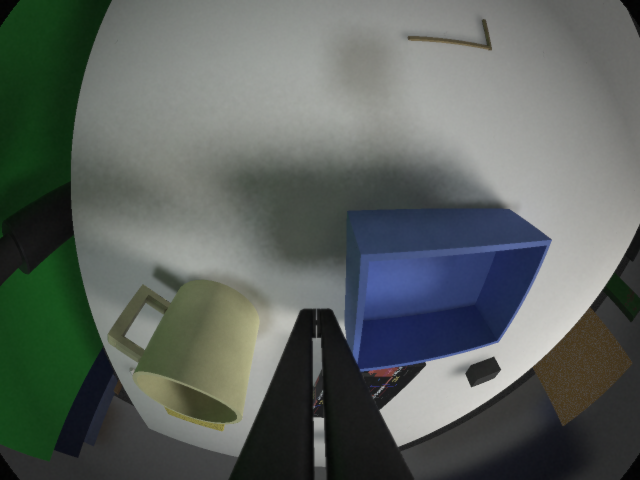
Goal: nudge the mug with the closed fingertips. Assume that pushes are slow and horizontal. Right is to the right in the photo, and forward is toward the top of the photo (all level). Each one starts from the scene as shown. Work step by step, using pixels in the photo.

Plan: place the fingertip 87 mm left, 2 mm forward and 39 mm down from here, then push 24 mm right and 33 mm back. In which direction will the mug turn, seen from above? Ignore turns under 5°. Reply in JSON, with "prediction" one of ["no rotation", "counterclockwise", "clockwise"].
Center of mass: (197, 343)
Path: (194, 264) to (235, 300)
Looking along the push, its line passes 40 mm left of the center of mass.
Pushing on the left turns it clockwise.
Answer: {"prediction": "clockwise"}

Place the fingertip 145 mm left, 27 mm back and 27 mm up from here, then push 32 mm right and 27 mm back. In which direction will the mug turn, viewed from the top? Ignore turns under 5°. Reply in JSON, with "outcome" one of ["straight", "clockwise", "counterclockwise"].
Center of mass: (197, 343)
Path: (111, 349) to (160, 379)
Looking along the push, its line passes 12 mm right of the center of mass.
Pushing on the right turns it counterclockwise.
Answer: {"outcome": "counterclockwise"}

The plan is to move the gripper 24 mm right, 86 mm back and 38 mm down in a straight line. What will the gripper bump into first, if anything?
Path of the gripper's tip: (316, 310) to (343, 344)
Height above the table: 48 mm to 10 mm
After 43 mm, a finger hits the tray at (353, 349).
Answer: The tray

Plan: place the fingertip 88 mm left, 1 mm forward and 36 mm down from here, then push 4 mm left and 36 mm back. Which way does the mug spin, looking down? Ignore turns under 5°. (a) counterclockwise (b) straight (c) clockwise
Center of mass: (197, 343)
Path: (191, 268) to (201, 305)
The line of the push goes through the center of mass.
That leaves almost no lever to turn it.
Answer: b

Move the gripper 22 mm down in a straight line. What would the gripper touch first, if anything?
Path of the gripper's tip: (316, 310) to (315, 284)
Height above the table: 48 mm to 26 mm
Nothing is in the way.
Answer: Nothing

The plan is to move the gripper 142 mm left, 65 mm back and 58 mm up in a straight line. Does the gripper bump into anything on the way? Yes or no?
Path of the gripper's tip: (316, 310) to (126, 410)
Height above the table: 48 mm to 107 mm
After 63 mm, a finger hits the mug at (201, 390).
Answer: Yes
